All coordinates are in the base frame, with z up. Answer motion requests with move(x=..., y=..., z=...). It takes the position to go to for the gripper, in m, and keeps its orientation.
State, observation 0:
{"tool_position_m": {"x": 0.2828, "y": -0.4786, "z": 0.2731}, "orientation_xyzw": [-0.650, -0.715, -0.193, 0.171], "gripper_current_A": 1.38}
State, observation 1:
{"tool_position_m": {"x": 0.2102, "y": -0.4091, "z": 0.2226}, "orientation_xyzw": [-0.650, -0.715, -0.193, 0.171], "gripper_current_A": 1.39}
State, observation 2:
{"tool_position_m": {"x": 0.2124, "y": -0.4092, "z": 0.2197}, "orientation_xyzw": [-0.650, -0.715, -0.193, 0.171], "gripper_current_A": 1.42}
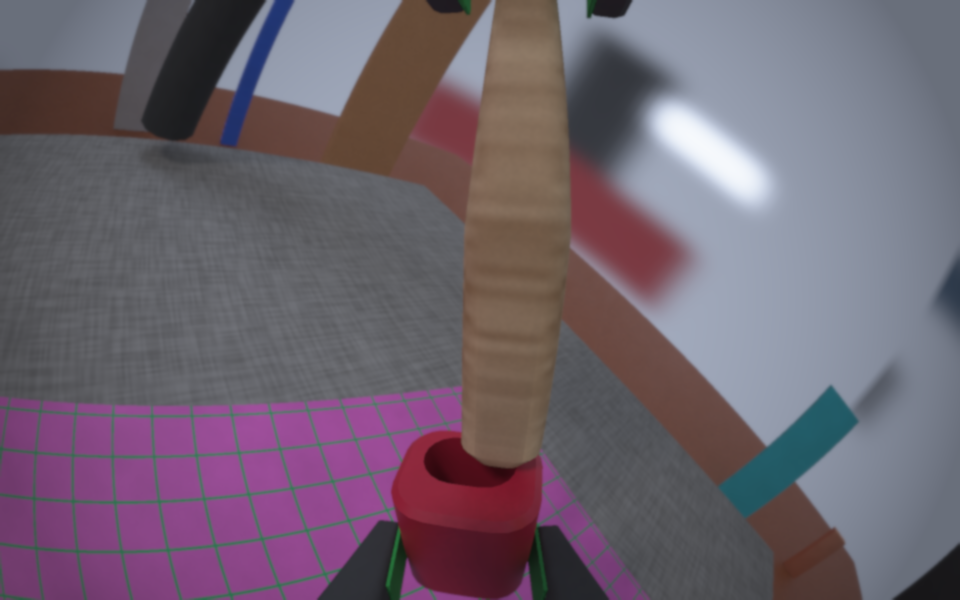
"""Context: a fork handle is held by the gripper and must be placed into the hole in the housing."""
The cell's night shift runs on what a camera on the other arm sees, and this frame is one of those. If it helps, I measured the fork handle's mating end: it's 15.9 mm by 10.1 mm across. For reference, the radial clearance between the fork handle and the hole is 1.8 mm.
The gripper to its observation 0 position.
move(x=0.2828, y=-0.4786, z=0.2731)
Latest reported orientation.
[-0.650, -0.715, -0.193, 0.171]
